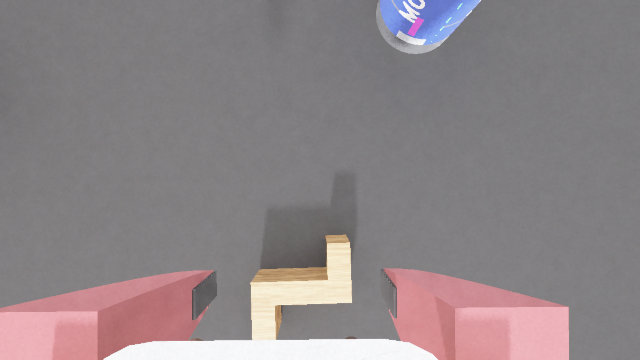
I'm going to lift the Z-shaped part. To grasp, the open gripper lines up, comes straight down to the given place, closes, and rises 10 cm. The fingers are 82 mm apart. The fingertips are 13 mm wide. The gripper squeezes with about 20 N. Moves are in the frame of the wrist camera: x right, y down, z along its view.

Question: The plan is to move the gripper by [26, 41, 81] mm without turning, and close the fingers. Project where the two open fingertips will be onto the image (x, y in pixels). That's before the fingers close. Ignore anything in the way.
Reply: [288, 295] and [390, 294]

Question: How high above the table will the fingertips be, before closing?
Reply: 12 mm

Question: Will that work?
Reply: No.

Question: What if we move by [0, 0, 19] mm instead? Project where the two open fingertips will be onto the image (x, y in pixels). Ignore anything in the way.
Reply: [229, 270] and [372, 268]

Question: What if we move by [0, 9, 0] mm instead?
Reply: [216, 301] and [380, 299]

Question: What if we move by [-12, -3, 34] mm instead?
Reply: [218, 256] and [349, 255]

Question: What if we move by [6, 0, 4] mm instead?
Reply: [230, 280] and [389, 278]

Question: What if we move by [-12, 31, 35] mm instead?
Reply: [219, 311] and [349, 309]

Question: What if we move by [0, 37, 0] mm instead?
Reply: [216, 357] and [380, 355]
